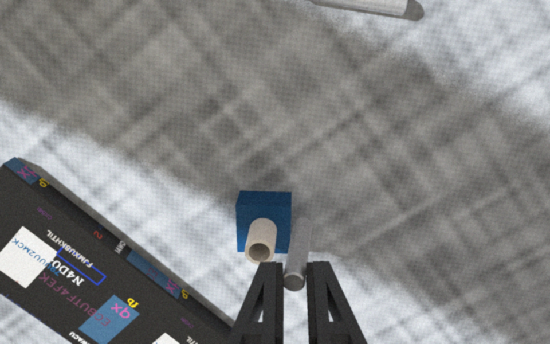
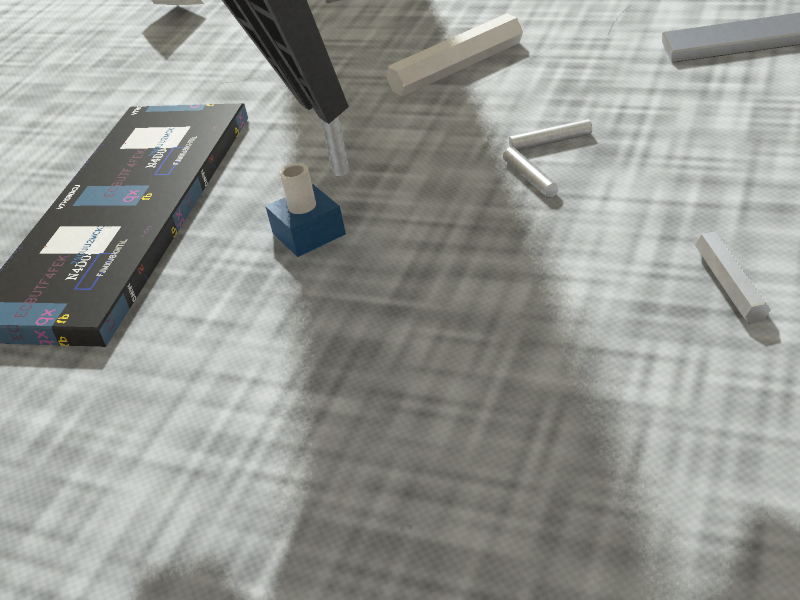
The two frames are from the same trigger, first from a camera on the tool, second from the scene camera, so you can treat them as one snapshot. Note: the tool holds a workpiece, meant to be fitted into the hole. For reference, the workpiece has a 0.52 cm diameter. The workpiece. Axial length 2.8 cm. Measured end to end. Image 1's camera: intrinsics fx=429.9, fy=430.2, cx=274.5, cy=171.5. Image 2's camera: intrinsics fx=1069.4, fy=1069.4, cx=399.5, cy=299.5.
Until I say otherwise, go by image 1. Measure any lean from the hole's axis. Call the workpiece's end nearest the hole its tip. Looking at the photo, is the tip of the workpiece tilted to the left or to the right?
To the right.

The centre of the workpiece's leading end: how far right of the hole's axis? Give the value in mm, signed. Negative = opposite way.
11.8

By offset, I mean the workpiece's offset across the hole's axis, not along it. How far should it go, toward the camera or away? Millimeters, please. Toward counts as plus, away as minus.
-10.9 mm
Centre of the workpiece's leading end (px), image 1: (302, 225)
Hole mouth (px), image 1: (259, 252)
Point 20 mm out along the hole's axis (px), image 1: (251, 296)
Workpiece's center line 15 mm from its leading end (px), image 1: (298, 252)
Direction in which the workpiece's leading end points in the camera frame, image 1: [0.14, -0.35, 0.93]
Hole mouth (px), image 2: (293, 171)
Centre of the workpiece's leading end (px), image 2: (341, 173)
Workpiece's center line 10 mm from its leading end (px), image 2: (335, 143)
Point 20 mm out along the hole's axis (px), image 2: (279, 113)
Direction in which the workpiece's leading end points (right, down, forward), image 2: [0.16, 0.82, 0.55]
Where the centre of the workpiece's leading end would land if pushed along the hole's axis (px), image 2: (341, 174)
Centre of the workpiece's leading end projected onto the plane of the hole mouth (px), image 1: (302, 224)

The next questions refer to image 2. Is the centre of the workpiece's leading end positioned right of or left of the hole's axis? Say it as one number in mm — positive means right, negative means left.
13.9

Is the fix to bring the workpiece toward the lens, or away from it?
Away from the lens, 7.9 mm.

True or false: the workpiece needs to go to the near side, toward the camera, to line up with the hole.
False
